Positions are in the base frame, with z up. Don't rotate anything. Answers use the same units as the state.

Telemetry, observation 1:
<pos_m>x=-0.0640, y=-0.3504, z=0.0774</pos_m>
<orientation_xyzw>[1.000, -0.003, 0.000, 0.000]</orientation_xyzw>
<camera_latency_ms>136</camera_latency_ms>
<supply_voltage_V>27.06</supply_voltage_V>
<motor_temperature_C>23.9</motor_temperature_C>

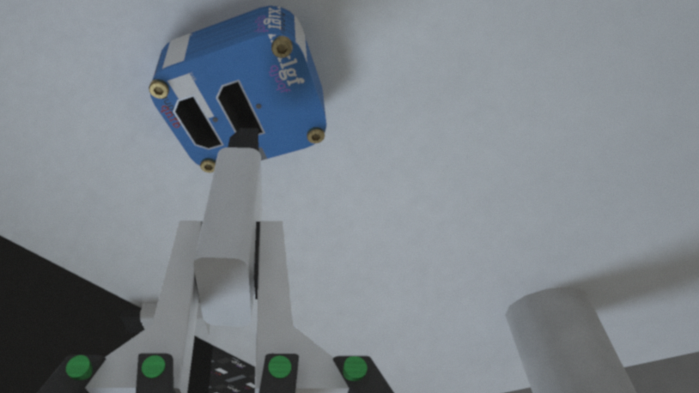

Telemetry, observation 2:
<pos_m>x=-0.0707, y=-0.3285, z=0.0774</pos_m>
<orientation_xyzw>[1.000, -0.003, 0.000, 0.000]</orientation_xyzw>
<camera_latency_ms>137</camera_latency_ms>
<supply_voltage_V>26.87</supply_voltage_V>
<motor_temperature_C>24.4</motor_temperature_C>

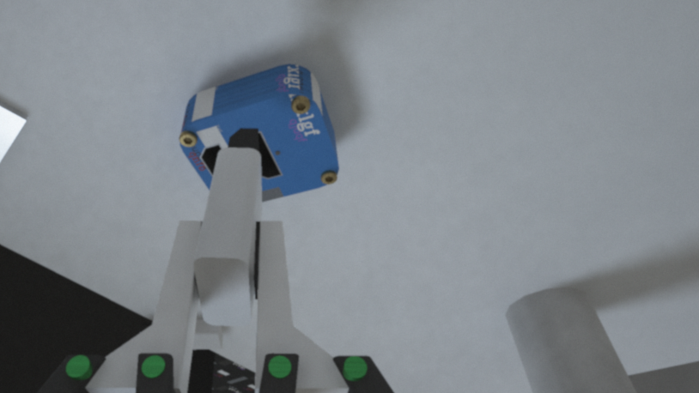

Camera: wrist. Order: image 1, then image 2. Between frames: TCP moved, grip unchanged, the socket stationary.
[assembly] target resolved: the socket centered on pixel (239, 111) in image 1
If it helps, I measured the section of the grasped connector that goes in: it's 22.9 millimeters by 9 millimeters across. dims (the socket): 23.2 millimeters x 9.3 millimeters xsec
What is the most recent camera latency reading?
137 ms
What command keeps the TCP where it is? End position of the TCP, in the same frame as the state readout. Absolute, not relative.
x=-0.0707, y=-0.3285, z=0.0774
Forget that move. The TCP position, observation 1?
x=-0.0640, y=-0.3504, z=0.0774
